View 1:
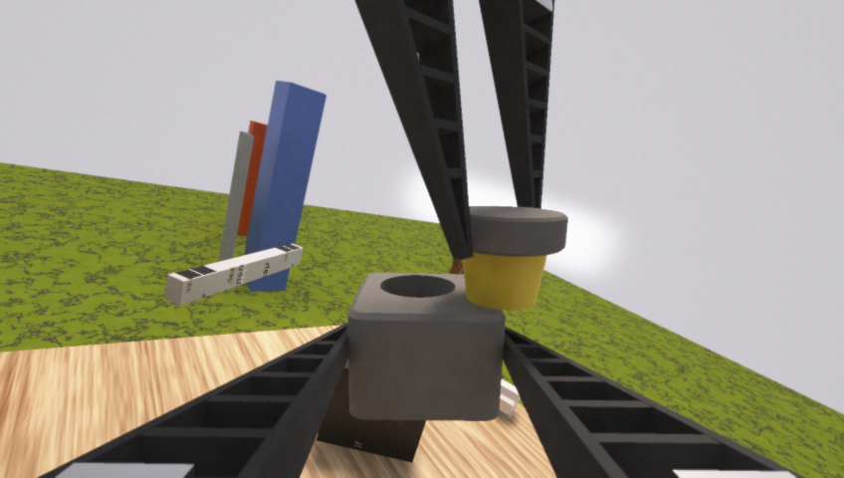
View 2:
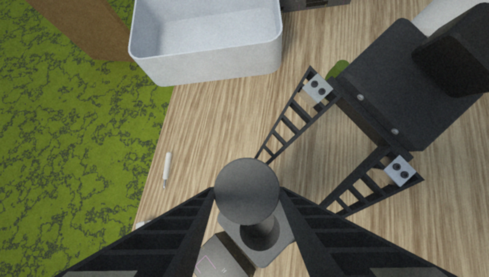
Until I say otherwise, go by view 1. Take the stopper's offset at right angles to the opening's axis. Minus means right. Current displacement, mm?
-30.9 mm
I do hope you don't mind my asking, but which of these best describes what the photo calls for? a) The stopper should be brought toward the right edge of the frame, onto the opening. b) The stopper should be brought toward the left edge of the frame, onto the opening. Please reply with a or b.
b
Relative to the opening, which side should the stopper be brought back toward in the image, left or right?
Left
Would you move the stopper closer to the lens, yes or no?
No
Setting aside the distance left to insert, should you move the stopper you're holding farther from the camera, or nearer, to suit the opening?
Farther
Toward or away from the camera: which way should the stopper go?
Away from the camera
